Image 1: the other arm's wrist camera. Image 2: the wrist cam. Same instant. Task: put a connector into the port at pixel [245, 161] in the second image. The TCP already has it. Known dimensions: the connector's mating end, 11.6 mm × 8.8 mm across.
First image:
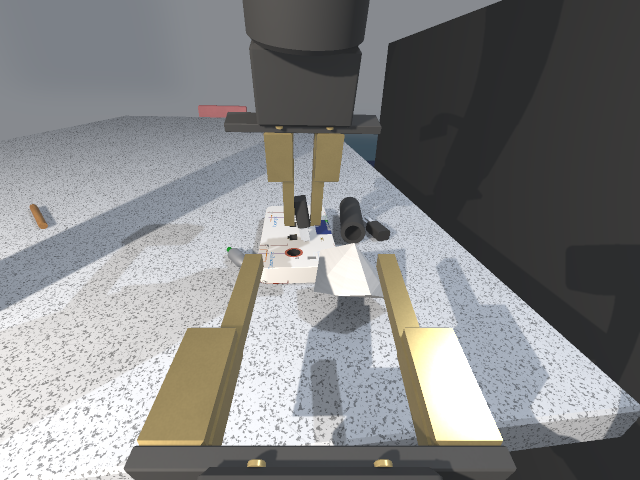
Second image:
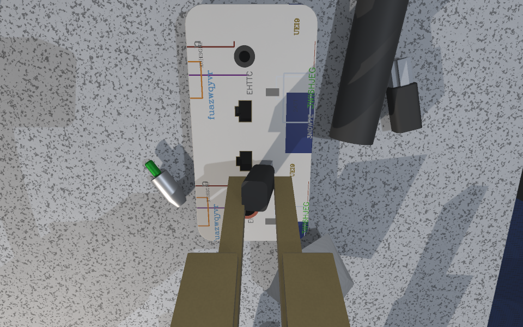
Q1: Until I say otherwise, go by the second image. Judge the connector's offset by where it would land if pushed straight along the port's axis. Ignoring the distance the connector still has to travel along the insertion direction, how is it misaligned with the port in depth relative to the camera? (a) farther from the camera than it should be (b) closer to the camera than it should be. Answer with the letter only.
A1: a

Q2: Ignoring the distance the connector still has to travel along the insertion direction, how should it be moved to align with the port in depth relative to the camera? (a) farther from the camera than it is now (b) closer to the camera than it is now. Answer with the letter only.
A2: b

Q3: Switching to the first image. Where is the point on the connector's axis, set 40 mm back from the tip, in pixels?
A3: (299, 200)

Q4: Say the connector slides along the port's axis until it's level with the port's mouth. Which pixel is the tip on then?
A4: (306, 239)

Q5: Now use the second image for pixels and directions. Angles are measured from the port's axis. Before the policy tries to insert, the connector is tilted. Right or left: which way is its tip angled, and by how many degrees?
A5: Right, 10 degrees

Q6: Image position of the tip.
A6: (267, 169)

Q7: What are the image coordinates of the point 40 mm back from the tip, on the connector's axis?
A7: (255, 194)

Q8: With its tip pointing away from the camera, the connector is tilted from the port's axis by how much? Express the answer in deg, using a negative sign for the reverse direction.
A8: -1

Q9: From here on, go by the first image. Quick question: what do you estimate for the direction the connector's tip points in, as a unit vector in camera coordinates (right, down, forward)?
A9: [0.14, 0.86, 0.49]

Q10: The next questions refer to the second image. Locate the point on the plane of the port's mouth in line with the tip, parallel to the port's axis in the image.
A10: (267, 168)

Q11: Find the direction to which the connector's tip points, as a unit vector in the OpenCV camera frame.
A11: [0.17, -0.28, 0.95]

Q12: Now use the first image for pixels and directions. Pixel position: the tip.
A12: (306, 238)

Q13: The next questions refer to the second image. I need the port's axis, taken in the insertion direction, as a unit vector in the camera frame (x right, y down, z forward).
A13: [0.00, -0.27, 0.96]

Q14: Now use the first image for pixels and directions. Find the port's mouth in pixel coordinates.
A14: (293, 237)

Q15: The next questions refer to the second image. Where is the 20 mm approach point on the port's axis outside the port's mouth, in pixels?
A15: (244, 171)

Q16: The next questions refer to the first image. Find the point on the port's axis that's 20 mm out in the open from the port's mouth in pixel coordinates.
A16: (293, 218)
